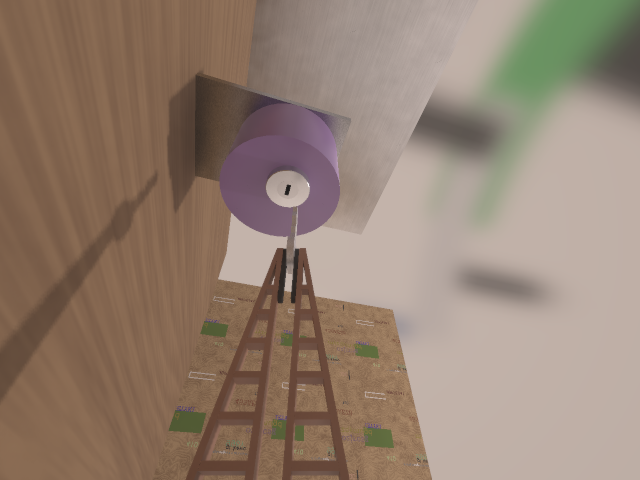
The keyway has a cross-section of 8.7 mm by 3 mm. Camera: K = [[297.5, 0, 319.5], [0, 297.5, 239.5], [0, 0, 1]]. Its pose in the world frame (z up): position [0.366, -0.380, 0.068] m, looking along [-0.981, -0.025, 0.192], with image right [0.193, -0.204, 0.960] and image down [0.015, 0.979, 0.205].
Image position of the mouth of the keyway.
x=287, y=190
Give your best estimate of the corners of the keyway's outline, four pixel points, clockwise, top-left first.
x=286, y=184, x=291, y=185, x=288, y=195, x=284, y=194
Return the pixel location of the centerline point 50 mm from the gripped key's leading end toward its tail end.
x=290, y=266
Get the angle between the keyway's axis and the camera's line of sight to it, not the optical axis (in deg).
34°
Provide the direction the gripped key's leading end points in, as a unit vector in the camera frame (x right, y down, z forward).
[-0.01, -0.69, 0.72]
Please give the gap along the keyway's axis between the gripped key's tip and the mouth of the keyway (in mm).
17.0 mm
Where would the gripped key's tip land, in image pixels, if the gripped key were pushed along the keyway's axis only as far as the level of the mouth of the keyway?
x=297, y=192
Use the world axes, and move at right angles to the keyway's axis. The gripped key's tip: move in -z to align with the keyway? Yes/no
Yes
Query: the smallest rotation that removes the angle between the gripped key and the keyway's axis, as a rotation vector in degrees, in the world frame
[0, 0, 0]
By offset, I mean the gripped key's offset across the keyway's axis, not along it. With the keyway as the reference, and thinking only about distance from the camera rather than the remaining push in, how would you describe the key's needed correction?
Closer to the camera
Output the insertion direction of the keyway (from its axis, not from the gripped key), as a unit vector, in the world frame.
[-0.73, -0.69, 0.00]
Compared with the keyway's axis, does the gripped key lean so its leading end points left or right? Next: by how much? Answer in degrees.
Left, 1°
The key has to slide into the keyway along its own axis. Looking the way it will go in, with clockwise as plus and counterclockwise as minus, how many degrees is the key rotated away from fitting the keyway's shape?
-16°
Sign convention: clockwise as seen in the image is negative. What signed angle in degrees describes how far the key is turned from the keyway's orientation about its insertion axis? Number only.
16
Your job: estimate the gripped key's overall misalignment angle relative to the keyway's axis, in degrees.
1°
